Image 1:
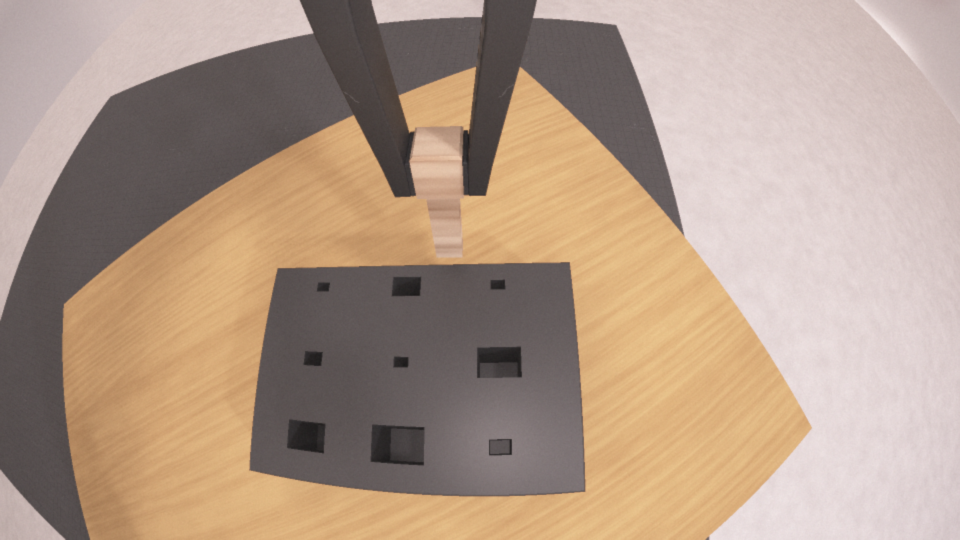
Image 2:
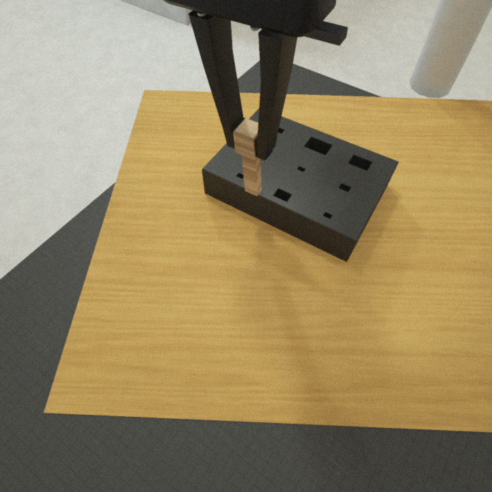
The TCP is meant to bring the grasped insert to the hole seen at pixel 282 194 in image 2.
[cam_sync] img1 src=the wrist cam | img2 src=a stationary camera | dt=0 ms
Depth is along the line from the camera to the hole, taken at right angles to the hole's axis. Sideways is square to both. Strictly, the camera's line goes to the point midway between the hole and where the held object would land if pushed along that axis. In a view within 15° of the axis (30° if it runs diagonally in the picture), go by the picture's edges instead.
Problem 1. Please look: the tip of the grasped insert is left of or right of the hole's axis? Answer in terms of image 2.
left

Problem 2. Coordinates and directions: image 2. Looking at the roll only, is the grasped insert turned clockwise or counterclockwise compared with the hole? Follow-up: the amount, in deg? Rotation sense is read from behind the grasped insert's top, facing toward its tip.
0 degrees

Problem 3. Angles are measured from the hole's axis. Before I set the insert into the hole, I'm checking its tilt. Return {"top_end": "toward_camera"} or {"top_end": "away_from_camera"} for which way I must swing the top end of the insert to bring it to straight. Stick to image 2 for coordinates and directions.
{"top_end": "away_from_camera"}

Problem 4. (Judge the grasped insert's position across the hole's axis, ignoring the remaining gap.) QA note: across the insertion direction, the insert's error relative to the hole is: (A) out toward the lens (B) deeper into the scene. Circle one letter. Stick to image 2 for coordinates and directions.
A

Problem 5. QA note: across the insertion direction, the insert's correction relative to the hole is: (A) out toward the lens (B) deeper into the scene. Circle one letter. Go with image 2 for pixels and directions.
B

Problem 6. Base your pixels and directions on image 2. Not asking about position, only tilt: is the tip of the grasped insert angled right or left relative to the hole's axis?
right

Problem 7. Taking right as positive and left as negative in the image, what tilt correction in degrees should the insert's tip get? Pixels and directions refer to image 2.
-4°

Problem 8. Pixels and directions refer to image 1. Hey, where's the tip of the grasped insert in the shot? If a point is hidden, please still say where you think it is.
(449, 250)

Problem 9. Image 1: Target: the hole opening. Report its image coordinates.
(406, 286)

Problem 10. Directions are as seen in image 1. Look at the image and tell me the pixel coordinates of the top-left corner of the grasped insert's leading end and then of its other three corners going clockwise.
(437, 242), (462, 242), (462, 257), (436, 257)

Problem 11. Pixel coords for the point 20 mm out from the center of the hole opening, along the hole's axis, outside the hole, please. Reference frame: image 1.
(397, 268)

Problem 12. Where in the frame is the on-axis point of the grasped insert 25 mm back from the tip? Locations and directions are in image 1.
(446, 220)

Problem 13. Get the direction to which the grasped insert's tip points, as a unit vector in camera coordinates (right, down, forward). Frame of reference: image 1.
[0.00, 0.49, 0.87]

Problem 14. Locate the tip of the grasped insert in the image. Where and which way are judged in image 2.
(253, 190)

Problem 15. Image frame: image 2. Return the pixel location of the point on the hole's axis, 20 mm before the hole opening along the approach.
(284, 180)

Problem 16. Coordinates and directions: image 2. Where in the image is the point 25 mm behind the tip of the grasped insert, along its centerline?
(252, 171)

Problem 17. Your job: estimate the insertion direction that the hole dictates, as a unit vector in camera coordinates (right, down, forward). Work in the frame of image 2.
[-0.01, 0.54, 0.84]

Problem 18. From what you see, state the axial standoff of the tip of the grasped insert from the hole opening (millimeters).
8.0

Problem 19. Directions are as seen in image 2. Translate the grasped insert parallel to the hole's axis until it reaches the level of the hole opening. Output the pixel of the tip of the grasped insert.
(253, 196)

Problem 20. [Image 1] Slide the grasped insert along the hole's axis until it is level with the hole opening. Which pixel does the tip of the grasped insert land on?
(451, 257)

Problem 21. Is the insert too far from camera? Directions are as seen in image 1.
Yes

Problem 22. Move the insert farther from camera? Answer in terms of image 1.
No

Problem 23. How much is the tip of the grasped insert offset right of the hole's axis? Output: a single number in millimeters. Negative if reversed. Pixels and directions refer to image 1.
26.9

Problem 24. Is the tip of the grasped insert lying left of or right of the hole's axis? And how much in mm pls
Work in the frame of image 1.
26.9 mm right
